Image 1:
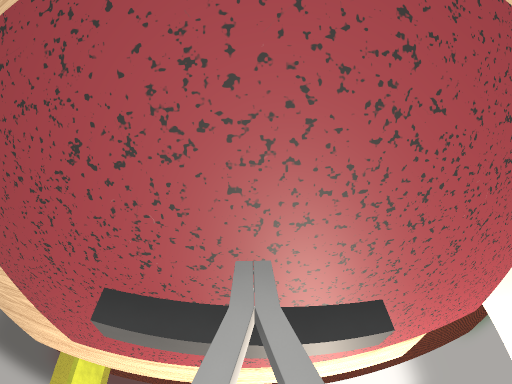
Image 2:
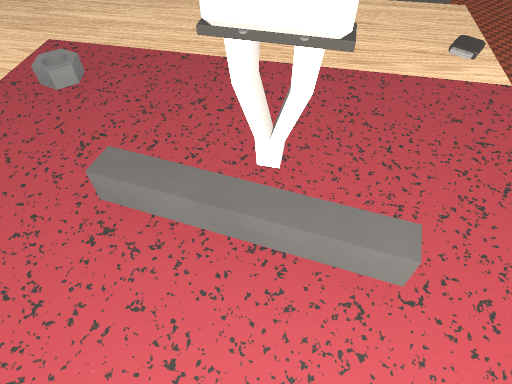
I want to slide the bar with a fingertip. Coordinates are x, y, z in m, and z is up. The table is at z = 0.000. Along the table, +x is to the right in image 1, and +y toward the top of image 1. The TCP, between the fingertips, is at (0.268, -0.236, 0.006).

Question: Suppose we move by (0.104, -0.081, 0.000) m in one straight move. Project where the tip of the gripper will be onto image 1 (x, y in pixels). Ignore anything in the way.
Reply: (375, 319)

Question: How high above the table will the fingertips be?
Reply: 0.006 m

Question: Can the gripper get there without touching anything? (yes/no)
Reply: no
